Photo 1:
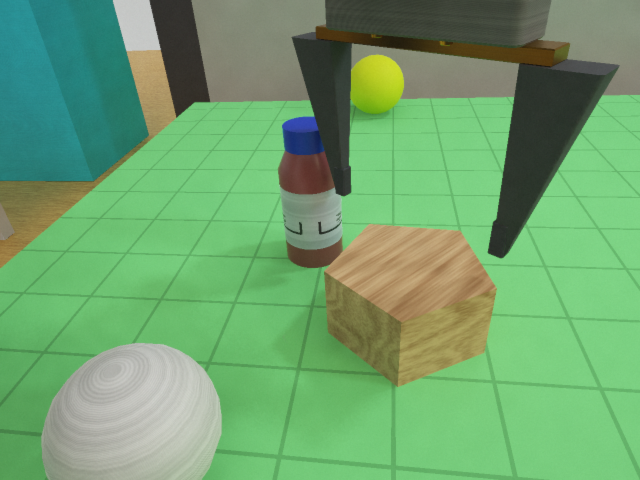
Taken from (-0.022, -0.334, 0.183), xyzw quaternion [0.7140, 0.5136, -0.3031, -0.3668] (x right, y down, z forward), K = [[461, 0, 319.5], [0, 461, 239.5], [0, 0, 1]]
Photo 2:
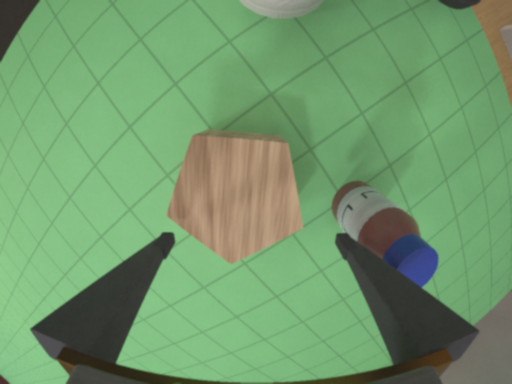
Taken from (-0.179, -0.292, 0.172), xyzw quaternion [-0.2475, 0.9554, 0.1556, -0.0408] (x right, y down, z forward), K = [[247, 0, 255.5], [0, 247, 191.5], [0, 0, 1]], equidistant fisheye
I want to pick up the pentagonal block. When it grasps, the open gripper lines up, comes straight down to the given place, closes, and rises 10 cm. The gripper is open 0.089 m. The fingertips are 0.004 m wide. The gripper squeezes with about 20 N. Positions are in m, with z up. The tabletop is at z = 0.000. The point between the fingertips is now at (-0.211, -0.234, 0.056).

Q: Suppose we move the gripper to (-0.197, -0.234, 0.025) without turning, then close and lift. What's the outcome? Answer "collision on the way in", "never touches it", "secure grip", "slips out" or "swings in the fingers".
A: secure grip

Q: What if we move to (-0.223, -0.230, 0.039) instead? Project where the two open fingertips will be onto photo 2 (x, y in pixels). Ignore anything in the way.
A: (198, 238) and (338, 237)

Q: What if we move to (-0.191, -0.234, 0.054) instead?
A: (145, 219) and (305, 221)
